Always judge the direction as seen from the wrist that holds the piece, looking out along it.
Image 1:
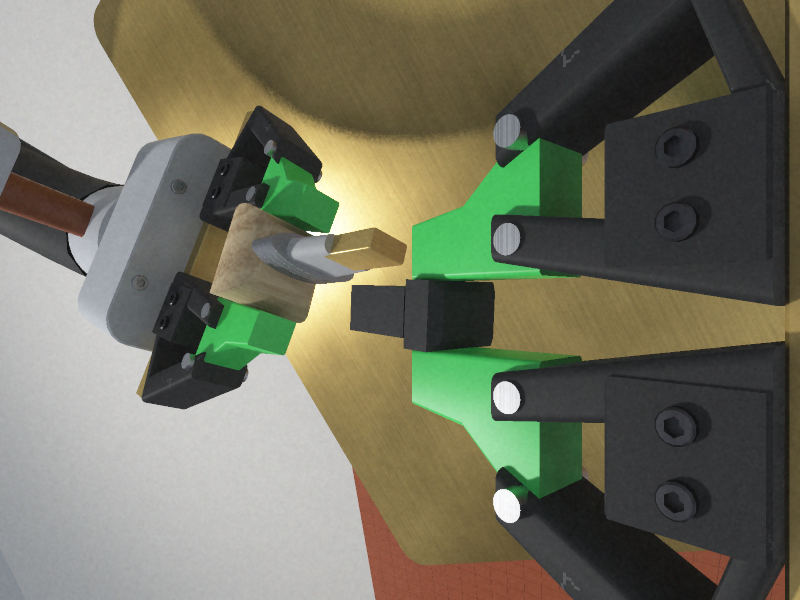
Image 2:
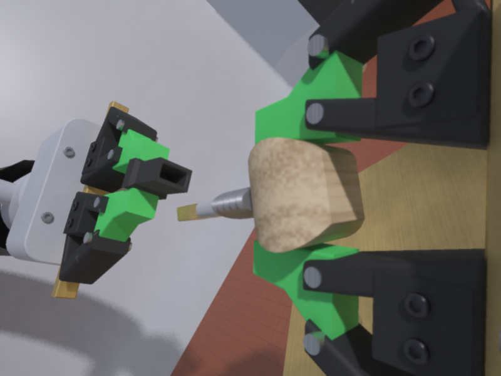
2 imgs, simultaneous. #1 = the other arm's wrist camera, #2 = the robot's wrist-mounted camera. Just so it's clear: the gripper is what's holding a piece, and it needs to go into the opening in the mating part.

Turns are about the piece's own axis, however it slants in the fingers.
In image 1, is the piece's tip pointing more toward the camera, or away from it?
Toward
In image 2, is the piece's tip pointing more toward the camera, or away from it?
Away
